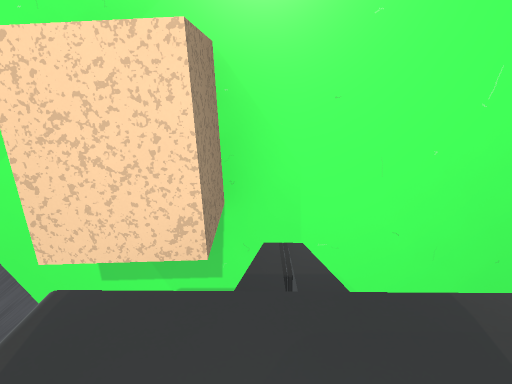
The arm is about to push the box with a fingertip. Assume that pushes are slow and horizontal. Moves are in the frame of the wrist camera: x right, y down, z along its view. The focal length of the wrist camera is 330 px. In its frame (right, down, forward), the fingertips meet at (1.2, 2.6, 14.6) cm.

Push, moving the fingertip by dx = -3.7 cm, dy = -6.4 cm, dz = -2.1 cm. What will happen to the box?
It slides, and turns counterclockwise by about 10° (seen from above).

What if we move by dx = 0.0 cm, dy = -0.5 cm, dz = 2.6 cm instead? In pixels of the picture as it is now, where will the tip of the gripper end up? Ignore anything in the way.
(278, 231)

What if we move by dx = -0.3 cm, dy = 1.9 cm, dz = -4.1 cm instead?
(282, 334)

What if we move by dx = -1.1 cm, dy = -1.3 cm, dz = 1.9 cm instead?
(257, 217)

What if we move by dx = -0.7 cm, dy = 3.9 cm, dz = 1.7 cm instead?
(266, 322)

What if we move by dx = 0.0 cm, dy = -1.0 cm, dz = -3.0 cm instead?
(289, 235)

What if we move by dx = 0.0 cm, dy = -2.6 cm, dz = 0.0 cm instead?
(282, 191)
